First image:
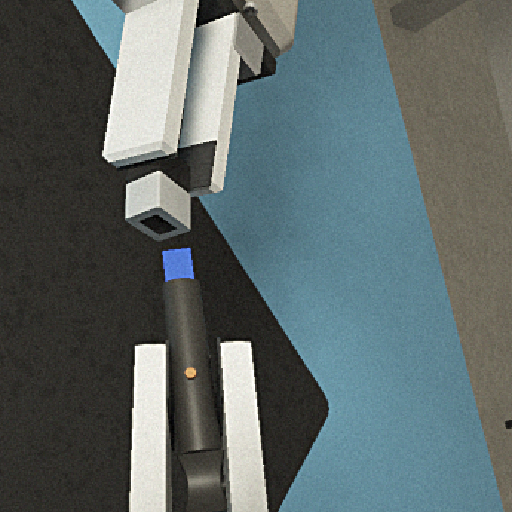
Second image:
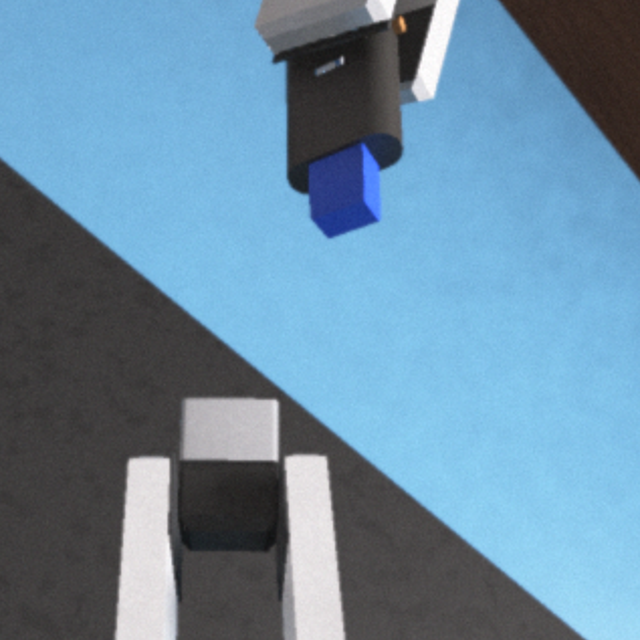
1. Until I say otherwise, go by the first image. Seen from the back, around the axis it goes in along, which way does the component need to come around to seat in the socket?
Counterclockwise
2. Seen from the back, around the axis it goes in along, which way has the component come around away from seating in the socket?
Clockwise
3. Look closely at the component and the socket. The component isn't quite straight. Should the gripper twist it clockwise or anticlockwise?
anticlockwise
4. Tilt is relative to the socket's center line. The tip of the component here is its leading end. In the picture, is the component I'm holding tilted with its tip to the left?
Yes
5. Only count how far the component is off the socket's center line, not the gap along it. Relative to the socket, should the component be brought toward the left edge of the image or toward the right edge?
It should be brought toward the left edge.
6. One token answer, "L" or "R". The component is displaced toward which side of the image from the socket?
R
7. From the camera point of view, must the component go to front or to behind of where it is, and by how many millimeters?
To behind, 28.8 mm
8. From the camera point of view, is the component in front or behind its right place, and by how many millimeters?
In front, 28.8 mm
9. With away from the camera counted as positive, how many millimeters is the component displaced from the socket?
-28.8 mm
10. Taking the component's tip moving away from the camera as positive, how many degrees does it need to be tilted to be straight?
-4.7°
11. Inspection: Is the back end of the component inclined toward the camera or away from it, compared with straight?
The back end is inclined 4.7° toward the camera.
